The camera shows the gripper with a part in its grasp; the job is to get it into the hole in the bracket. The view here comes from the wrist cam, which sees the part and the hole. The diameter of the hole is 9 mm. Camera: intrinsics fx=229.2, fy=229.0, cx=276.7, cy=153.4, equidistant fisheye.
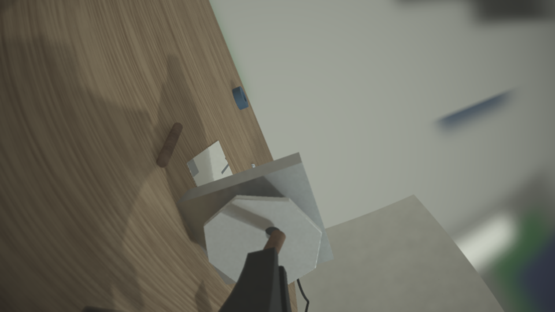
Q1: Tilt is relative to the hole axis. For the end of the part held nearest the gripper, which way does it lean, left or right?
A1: left
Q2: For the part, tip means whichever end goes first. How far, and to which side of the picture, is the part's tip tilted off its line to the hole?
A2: 17° to the right
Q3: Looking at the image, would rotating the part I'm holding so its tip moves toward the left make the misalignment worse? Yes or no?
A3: No
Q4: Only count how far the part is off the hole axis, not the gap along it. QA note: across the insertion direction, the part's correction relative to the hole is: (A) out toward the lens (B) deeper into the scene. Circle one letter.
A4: B
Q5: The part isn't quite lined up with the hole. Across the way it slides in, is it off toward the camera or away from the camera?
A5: toward
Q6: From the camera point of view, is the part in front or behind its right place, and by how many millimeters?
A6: In front, 1 mm
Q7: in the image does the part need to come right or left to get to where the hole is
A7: left
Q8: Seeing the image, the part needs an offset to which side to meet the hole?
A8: The left
